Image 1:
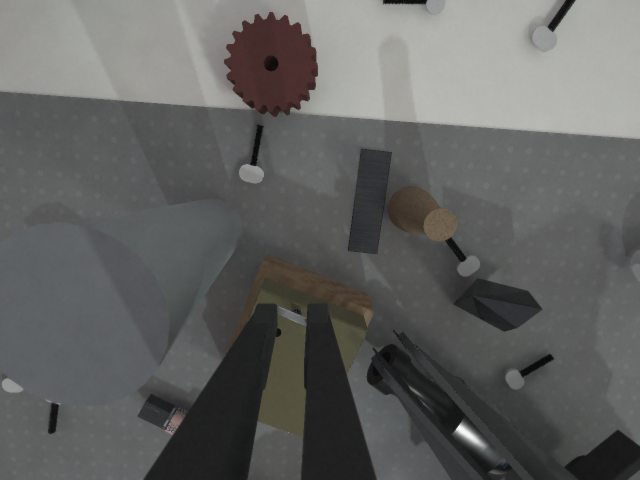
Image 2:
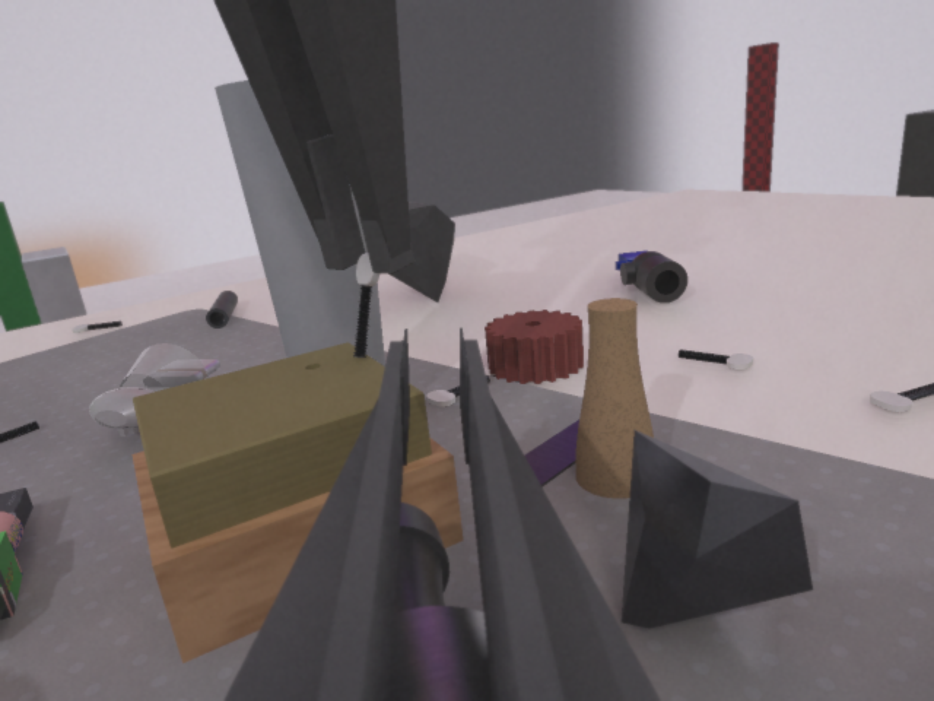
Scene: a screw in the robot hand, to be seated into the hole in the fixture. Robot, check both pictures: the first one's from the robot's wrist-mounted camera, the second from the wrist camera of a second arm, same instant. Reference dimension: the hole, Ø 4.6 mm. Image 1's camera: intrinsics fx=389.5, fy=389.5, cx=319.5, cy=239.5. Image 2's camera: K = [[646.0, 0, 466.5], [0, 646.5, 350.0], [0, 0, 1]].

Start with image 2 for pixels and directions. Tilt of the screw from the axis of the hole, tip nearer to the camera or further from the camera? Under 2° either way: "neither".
Nearer

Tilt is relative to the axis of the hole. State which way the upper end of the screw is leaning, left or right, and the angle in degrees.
Right, 15 degrees

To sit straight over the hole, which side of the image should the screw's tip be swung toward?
Right
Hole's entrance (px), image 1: [276, 332]
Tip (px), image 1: [297, 313]
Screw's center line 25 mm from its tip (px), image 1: [292, 315]
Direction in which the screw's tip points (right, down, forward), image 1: [0.02, 0.15, 0.99]
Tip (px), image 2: [359, 357]
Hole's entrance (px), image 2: [312, 366]
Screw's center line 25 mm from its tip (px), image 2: [367, 270]
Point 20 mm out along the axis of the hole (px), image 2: [300, 299]
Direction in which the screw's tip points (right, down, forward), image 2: [-0.10, 0.99, 0.05]
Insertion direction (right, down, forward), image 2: [0.10, 0.94, 0.33]
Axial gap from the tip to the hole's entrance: 1.0 mm
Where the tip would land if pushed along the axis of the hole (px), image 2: [360, 360]
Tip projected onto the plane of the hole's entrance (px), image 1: [297, 312]

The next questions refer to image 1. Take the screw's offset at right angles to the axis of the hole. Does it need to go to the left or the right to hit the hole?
left

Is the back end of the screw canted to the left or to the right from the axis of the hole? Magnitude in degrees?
Left, 5°
